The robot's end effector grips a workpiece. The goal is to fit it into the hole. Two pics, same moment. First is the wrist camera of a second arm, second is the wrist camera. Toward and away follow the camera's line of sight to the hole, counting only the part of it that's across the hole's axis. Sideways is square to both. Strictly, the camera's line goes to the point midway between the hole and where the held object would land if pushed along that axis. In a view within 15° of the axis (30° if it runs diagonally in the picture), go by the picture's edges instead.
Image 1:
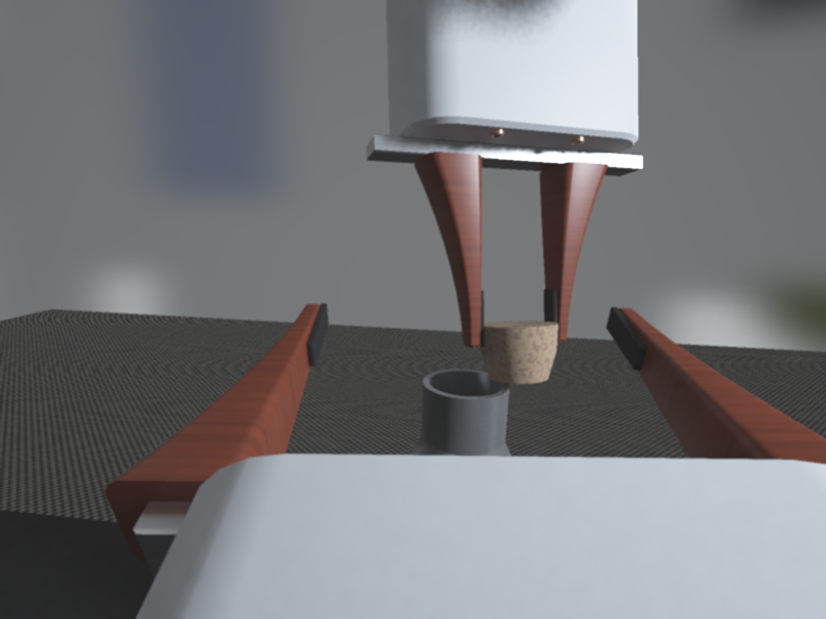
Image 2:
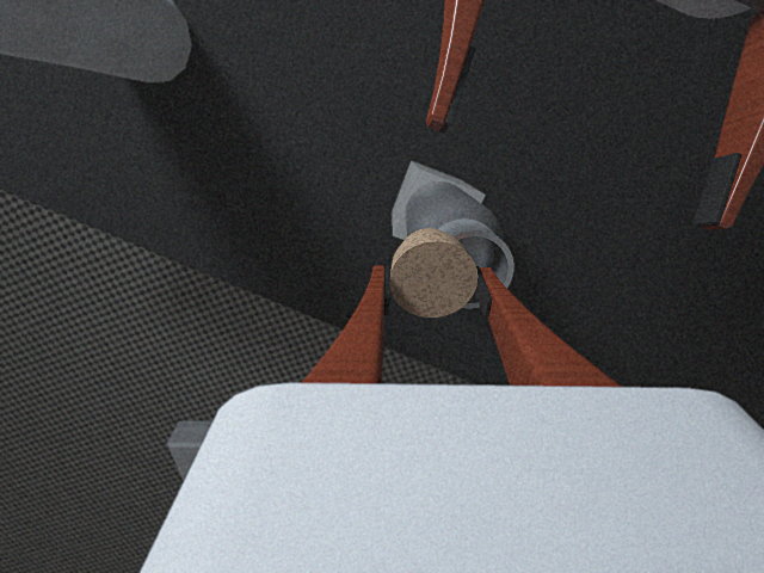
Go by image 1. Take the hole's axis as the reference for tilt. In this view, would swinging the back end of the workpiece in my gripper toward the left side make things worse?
Yes
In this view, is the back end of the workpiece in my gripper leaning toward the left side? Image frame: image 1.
Yes
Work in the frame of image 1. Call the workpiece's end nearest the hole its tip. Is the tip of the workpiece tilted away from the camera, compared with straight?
No
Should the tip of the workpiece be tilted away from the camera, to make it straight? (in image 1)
Yes
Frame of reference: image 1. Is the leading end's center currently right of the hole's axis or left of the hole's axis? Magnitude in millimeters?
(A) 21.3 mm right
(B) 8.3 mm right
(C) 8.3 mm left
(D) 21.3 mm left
A
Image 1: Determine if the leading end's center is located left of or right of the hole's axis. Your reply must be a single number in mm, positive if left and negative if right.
-21.3
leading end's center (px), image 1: (518, 377)
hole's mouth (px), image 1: (465, 382)
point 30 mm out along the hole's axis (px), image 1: (469, 312)
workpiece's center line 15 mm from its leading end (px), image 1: (517, 341)
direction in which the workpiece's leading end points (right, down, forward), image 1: [0.03, 1.00, 0.05]
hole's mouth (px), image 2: (472, 270)
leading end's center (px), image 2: (427, 254)
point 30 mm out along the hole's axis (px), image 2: (489, 299)
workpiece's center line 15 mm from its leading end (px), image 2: (431, 272)
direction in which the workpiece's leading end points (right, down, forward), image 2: [0.00, -0.48, 0.88]
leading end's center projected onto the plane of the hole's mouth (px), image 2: (427, 251)
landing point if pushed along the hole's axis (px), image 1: (517, 385)
